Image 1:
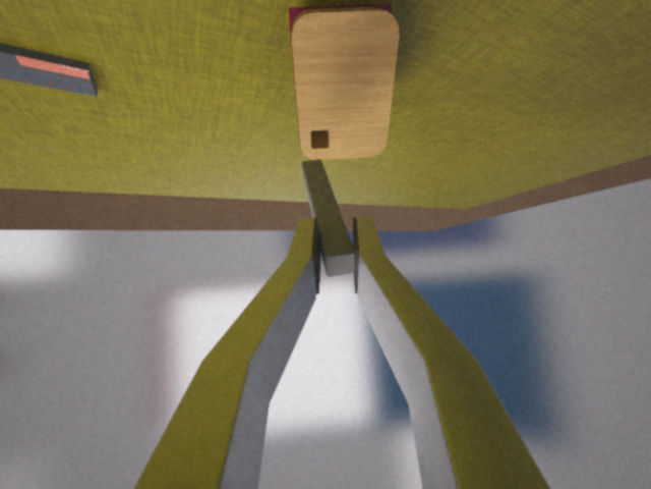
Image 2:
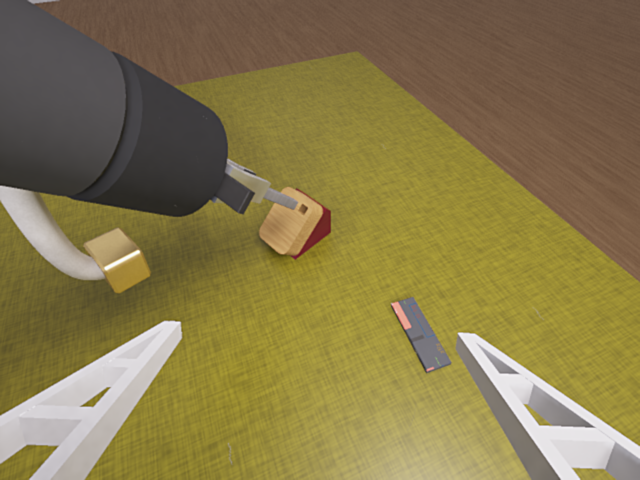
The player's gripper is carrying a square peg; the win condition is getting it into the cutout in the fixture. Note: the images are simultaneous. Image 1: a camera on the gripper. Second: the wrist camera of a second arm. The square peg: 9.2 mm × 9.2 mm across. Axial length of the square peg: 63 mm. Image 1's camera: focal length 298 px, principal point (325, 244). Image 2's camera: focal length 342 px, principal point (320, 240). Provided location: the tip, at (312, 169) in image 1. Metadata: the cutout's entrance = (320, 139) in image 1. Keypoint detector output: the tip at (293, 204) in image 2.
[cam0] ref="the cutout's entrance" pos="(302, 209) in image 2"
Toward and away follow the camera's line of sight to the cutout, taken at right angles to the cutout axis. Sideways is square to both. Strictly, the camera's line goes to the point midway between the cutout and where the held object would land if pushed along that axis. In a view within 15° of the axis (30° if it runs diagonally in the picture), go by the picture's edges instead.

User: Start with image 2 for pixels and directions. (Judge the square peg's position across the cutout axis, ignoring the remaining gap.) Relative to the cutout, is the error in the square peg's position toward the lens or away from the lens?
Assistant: Toward the lens
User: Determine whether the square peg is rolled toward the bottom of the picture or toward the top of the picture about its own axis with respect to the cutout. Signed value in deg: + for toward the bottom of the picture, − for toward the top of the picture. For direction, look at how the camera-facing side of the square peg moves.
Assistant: -1
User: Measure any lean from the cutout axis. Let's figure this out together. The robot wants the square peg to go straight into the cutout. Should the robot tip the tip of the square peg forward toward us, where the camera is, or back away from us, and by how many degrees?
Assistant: Back away from us, 6 degrees.
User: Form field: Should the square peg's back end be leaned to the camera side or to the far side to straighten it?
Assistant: The back end should be leaned 6° to the camera side.
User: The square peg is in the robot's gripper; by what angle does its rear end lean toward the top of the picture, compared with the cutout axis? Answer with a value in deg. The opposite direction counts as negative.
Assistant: 1
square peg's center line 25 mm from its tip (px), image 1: (321, 198)
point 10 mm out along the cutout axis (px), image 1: (321, 147)
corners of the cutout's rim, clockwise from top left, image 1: (310, 130), (329, 129), (329, 147), (311, 148)
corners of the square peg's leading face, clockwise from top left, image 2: (292, 198), (298, 202), (294, 210), (288, 206)
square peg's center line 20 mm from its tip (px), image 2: (279, 198)
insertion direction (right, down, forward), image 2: [0.48, 0.12, 0.87]
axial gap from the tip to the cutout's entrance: 26.3 mm
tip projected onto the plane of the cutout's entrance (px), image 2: (307, 209)
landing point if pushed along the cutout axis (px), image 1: (310, 145)
